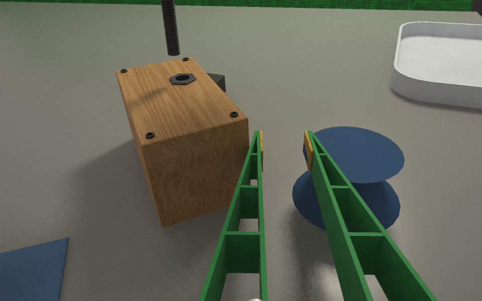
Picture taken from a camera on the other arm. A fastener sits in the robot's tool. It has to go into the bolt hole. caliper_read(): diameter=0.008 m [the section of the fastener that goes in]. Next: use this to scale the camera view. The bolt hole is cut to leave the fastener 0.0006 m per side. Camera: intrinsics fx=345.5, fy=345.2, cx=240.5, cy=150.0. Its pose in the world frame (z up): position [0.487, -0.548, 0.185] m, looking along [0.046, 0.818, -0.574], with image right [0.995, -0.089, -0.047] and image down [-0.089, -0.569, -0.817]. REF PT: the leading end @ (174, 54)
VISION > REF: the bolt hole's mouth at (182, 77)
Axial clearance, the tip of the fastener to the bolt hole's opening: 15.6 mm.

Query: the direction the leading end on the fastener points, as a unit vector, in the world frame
[-0.04, 0.01, -1.00]
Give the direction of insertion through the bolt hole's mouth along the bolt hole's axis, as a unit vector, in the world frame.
[0.00, 0.00, -1.00]
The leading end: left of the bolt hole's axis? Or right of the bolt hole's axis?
left
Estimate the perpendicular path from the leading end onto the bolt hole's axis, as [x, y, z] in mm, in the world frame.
[2.8, 0.3, 0.0]
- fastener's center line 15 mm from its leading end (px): (170, 28)
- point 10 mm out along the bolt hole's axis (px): (180, 62)
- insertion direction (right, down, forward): [0.05, 0.82, 0.57]
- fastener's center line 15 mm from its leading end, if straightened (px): (170, 28)
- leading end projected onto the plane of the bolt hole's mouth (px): (178, 78)
